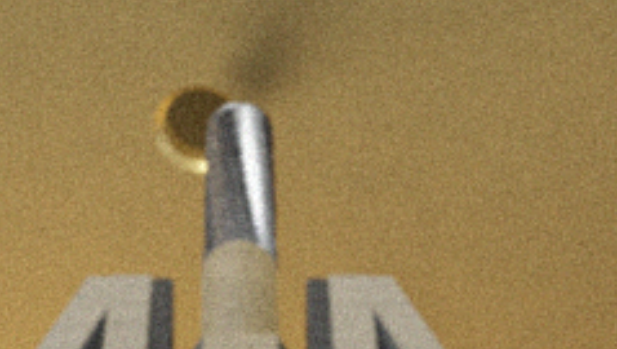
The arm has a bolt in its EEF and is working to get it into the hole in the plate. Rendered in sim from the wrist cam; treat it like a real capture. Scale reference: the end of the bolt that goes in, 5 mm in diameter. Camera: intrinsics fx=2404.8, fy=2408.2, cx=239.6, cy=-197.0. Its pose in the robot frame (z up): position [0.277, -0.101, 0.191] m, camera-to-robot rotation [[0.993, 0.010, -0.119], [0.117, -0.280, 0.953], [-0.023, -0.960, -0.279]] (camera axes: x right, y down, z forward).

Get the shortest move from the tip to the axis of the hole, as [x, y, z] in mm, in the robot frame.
[-3.7, 0.0, -2.2]
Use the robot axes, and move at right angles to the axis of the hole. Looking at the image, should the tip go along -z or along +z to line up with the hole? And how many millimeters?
-z, 2.2 mm
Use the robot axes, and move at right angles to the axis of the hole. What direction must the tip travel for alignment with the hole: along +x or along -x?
-x
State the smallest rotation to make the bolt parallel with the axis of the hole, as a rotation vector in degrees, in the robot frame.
[-4, 0, -7]
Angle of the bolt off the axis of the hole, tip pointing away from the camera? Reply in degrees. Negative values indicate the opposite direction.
-2
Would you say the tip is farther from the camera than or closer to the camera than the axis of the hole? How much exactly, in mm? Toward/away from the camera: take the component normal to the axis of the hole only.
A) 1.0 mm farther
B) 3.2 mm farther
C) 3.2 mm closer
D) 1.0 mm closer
C
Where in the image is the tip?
x=240, y=131
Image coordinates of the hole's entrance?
x=200, y=129
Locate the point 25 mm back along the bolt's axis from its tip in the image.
x=240, y=318
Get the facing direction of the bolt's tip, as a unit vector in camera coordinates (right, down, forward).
[0.00, -0.35, 0.94]
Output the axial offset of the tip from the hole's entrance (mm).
5.1 mm
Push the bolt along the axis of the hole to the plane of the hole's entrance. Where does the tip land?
x=248, y=103
